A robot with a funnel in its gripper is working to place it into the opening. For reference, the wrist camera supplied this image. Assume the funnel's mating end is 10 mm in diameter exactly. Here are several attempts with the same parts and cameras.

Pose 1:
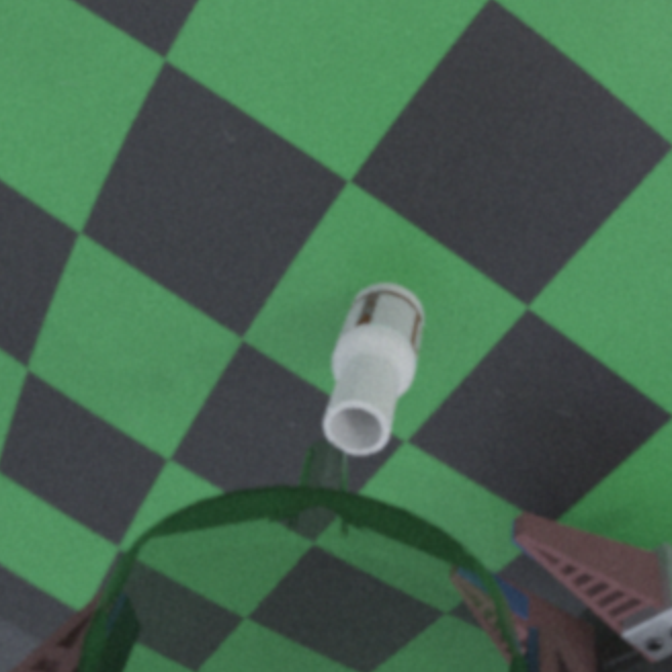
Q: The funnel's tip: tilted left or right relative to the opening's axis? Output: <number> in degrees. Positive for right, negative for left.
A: -5

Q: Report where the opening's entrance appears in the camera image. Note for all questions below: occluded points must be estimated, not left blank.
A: (356, 429)

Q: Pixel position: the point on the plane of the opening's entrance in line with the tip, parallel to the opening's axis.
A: (334, 429)

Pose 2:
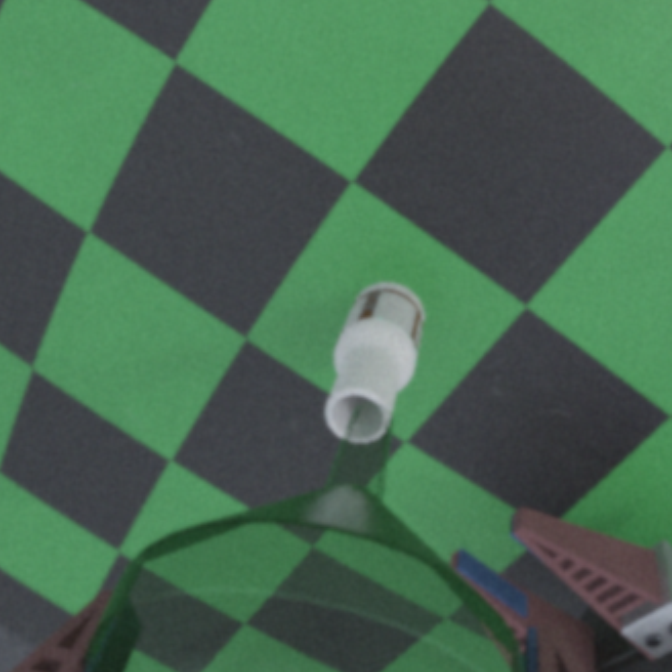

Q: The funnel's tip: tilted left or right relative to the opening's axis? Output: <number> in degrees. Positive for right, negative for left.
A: 0

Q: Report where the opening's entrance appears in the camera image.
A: (357, 417)

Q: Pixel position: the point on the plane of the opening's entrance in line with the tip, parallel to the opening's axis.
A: (380, 387)
